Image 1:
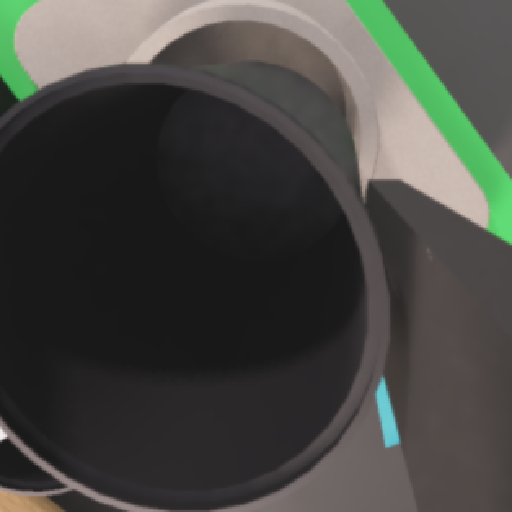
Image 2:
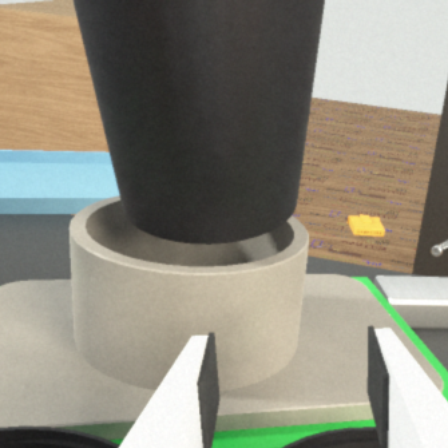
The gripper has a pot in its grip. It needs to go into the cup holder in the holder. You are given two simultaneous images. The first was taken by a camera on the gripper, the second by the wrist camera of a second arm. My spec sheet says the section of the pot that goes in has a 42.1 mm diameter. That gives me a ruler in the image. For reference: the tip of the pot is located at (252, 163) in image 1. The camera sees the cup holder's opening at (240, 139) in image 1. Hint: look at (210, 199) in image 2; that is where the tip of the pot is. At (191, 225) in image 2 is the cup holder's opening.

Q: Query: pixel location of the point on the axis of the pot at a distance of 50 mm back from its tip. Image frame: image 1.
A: (188, 245)

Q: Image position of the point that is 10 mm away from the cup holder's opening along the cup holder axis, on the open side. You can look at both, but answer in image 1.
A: (239, 150)

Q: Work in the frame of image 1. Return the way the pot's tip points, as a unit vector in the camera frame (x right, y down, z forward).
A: [0.27, -0.12, 0.96]

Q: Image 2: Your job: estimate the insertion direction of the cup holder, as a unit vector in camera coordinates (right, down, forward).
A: [-0.09, 0.89, 0.45]

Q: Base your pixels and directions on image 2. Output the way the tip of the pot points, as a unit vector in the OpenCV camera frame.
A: [-0.01, 0.80, 0.60]

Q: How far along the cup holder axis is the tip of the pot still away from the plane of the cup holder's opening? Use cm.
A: 0.67 cm

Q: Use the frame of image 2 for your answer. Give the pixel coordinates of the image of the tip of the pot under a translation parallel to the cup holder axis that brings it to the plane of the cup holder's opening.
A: (209, 225)

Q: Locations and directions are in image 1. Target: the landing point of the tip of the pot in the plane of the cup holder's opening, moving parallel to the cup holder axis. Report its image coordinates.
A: (252, 156)

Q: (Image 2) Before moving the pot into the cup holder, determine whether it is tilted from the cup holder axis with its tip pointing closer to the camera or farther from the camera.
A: farther

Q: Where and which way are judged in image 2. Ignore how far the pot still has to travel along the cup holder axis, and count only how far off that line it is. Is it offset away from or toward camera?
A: Away

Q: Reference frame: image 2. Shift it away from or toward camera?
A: Toward

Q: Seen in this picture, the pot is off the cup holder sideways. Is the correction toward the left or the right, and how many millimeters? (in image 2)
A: Toward the left, 4.3 mm

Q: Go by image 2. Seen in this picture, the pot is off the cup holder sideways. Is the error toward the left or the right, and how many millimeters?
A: Toward the right, 4.3 mm

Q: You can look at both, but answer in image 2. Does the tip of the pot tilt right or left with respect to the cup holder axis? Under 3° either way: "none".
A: right

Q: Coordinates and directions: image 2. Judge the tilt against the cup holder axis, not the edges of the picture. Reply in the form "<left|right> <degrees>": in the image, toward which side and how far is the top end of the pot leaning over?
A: left 5

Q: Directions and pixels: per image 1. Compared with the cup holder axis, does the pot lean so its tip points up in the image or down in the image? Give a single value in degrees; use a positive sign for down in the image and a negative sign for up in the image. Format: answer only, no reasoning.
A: 0

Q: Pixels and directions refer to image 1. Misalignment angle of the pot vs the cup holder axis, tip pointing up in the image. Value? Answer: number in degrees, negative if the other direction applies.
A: 0
